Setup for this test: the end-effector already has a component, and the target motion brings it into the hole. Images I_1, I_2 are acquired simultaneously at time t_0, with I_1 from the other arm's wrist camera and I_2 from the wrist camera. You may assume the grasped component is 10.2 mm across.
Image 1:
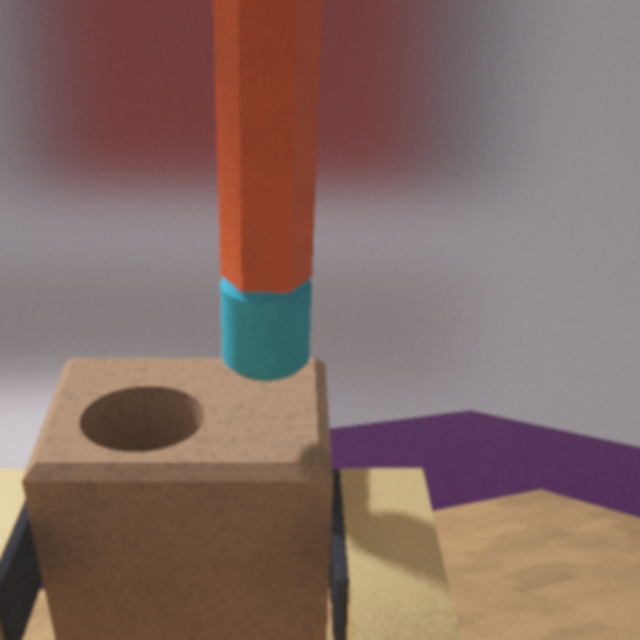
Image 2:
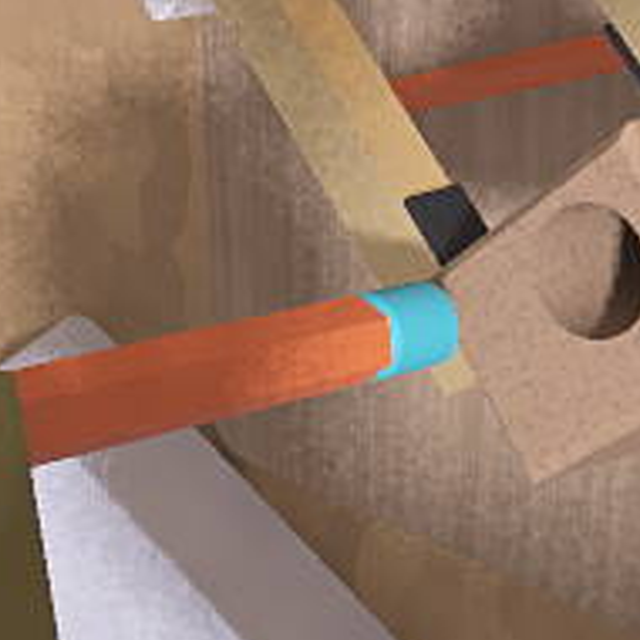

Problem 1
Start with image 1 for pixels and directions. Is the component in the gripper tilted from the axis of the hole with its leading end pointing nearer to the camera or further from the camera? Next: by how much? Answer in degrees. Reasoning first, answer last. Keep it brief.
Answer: Leading end at (265, 364)
30 mm back along its center line: (267, 91)
If it were straight, that would be at (261, 92)
The difference has a component of 0.6 px further from the camera
At about 2.82 px/mm, that's 0.6 / 2.82 = 0.2 mm
Its back end leans asin(0.2 / 30) = 0° that way
So: 0 deg
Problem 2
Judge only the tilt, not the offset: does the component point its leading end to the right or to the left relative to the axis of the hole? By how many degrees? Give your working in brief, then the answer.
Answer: Leading end at (265, 364)
30 mm back along its center line: (267, 91)
If it were straight, that would be at (261, 92)
The difference has a component of 5.9 px to the right
At about 10.16 px/mm, that's 5.9 / 10.16 = 0.6 mm
Its back end leans asin(0.6 / 30) = 1° that way, so its leading end points to the left
So: left, 1 deg
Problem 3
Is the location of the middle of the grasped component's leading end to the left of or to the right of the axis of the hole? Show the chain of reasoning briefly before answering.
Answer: Leading end at (265, 364), hole at (142, 417)
Gap along the axis ≈ 9.4 mm
Pushed straight in, it lands at (267, 431)
Its miss has a component of 123.4 px to the right
Scale that way ≈ 8.04 px/mm
Offset = 123.4 / 8.04 = 15.3 mm
So: right
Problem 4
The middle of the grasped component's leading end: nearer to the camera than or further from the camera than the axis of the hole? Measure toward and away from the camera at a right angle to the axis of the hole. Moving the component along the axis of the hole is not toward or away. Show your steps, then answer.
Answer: Image 1: leading end at (265, 364), hole at (142, 417)
Image 2: leading end at (431, 321), hole at (589, 271)
Let g be the gap along the axis, d the offset away from image 1's camera, and s the offset to the right in image 1
s ≈ 15.4 mm
In image 1 it looks 4.8 mm out along the axis: 0.85 g + 0.52 d - 0.04 s = 4.8
In image 2 it looks 2.1 mm across the axis (down is positive): 0.9 d + 0.43 s = 2.1
Solving: g = 9.4 mm, d = -5.0 mm
So: nearer
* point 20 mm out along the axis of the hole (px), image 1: (125, 266)
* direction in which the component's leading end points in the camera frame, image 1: [-0.02, 0.79, 0.61]
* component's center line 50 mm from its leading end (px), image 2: (82, 404)
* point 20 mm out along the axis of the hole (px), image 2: (466, 296)
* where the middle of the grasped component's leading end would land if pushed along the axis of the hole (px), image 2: (486, 310)
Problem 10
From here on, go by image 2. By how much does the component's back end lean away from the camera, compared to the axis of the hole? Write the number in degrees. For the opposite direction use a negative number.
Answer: 1
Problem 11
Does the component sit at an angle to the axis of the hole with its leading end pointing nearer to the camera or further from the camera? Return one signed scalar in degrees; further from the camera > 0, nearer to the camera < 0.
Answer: -1
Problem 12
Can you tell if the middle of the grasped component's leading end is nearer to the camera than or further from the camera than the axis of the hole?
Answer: further
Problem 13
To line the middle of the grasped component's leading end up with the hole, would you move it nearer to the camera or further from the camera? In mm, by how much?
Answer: nearer, 16.0 mm
